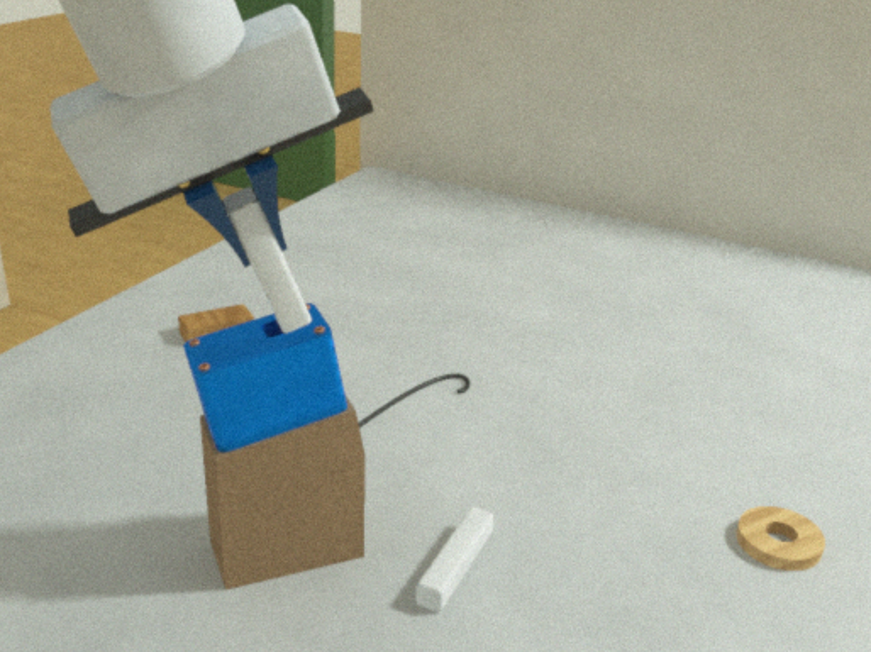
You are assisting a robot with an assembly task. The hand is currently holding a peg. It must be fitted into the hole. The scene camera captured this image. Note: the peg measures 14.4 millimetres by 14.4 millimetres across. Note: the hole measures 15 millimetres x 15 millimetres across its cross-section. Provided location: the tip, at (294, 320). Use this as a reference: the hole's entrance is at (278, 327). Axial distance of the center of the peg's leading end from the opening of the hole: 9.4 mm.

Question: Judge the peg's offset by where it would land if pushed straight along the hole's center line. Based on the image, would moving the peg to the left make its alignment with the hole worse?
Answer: No

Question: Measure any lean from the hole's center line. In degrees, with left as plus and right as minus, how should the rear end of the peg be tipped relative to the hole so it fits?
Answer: -9°

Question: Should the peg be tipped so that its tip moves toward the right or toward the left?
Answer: Its tip should move toward the left.

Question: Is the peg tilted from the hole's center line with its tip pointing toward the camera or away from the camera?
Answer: away

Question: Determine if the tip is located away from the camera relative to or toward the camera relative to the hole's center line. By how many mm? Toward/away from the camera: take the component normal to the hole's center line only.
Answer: 14 mm toward

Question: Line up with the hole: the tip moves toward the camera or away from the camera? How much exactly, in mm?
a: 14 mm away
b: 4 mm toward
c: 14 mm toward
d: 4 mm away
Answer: a

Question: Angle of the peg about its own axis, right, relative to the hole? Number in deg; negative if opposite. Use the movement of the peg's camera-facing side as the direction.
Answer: -4
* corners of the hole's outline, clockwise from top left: (260, 324), (289, 315), (297, 329), (267, 338)
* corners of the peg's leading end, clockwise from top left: (278, 318), (304, 307), (311, 322), (285, 334)
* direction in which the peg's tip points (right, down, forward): [0.26, 0.73, 0.63]
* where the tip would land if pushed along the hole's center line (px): (298, 337)
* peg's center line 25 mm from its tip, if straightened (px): (284, 273)
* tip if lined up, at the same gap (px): (274, 310)
